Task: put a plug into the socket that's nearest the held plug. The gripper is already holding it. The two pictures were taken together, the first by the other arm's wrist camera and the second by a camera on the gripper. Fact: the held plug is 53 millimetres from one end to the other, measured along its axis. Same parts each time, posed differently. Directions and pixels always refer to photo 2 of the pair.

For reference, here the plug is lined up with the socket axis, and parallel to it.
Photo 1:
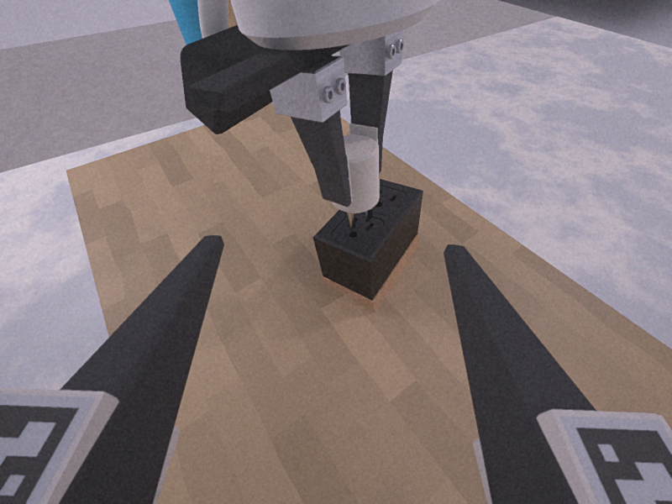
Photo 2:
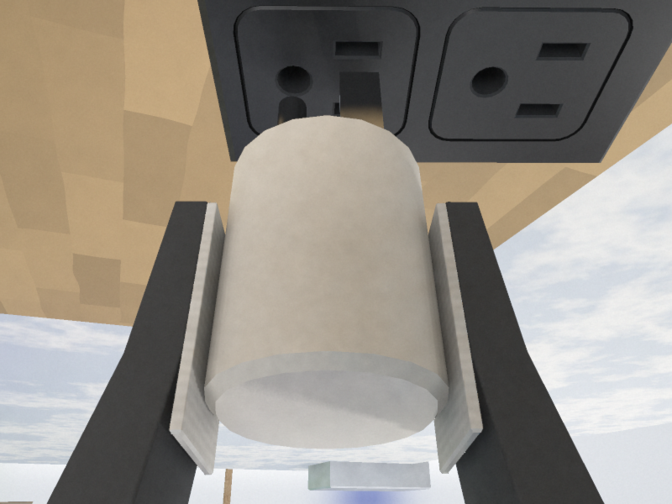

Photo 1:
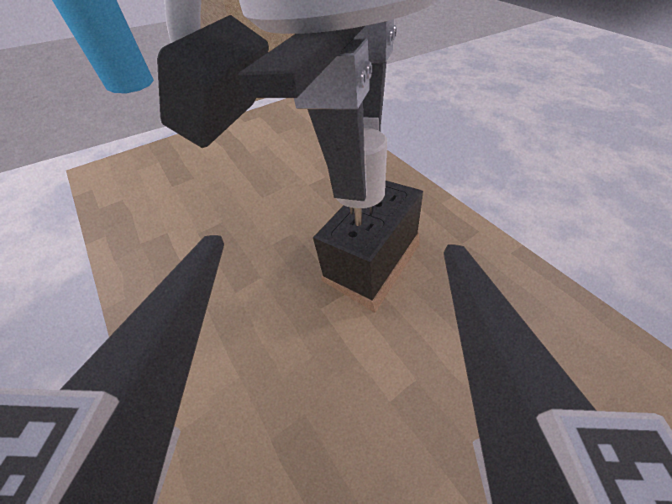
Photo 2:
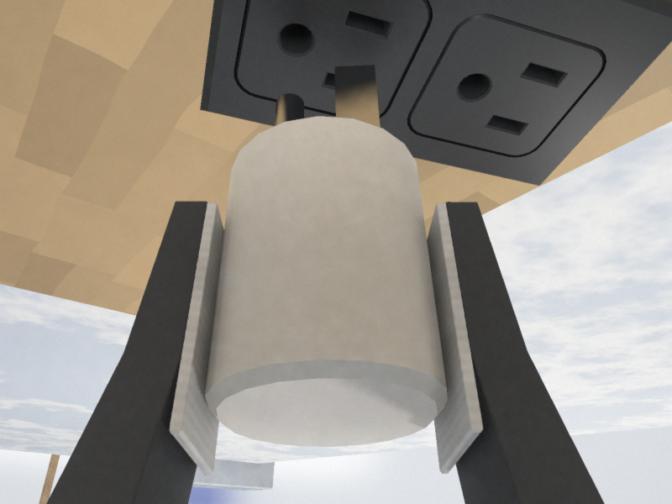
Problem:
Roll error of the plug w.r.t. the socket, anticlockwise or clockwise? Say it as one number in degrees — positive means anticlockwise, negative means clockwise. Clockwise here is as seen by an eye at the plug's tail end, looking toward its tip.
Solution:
+20
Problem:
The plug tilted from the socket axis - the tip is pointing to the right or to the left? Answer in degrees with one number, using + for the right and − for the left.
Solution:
-1
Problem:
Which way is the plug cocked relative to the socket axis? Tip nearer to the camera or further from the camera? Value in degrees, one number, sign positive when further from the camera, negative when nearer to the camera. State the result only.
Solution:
-2
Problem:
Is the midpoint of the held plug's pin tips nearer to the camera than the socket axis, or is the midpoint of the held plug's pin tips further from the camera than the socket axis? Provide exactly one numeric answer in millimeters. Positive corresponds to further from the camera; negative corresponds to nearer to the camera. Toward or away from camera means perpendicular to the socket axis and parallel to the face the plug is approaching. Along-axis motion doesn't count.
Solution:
+2.6
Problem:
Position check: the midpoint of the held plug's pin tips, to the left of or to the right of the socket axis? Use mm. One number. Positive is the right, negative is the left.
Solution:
-0.6
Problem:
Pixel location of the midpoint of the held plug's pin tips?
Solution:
(324, 100)

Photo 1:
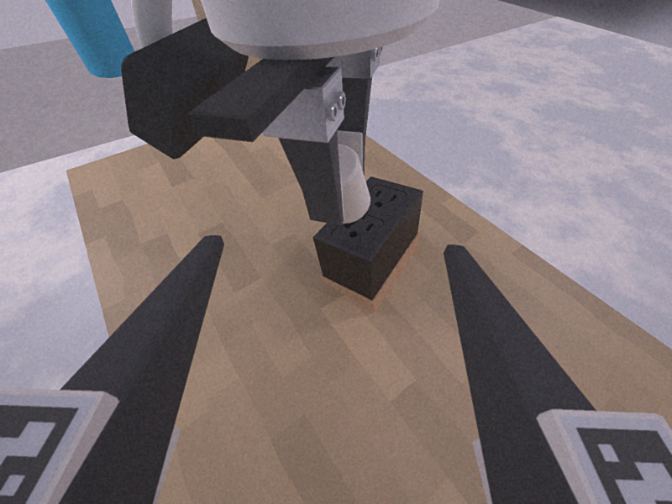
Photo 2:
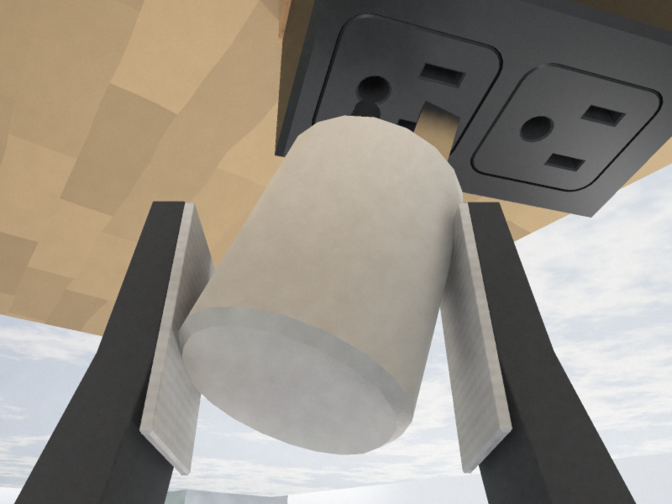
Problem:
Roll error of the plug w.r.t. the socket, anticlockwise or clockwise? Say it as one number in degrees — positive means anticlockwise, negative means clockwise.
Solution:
-2
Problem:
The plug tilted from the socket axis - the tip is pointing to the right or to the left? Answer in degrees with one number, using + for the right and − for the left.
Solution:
+18
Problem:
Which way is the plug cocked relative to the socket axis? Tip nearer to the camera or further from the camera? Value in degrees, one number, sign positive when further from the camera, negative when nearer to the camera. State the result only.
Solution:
+8
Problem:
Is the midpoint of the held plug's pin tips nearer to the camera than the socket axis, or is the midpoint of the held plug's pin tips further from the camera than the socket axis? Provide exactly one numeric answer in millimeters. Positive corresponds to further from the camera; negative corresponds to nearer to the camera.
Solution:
-2.4
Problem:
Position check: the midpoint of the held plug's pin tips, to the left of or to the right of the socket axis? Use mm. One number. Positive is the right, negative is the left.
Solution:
-1.5
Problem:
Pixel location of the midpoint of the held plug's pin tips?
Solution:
(398, 125)

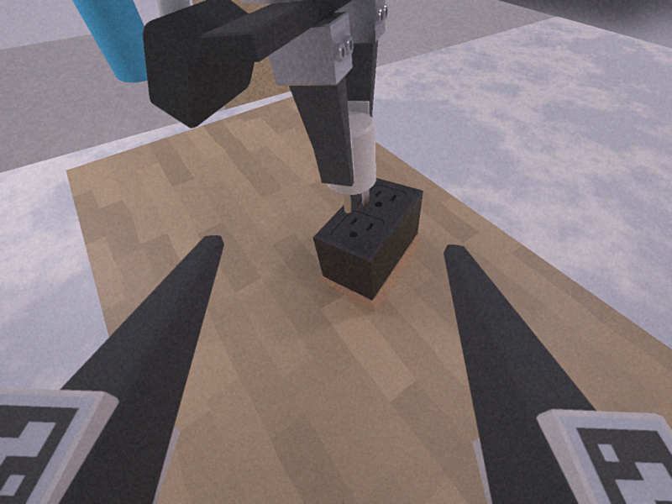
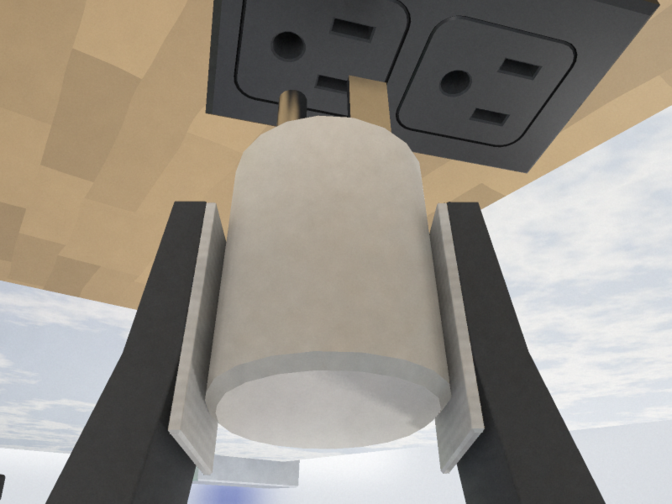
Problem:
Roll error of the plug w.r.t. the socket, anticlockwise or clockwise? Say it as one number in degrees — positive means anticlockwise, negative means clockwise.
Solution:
+1
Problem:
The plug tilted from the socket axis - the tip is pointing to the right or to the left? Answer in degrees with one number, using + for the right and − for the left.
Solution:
0
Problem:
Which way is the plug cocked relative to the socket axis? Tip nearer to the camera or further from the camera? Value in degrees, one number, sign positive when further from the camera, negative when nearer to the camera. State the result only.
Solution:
0
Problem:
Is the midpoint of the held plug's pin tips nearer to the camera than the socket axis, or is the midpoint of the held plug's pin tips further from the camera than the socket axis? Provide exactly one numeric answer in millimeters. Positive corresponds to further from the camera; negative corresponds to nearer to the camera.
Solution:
-2.4
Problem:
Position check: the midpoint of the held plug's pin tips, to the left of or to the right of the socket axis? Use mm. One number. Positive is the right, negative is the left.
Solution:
+1.7
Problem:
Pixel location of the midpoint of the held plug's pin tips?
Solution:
(327, 105)
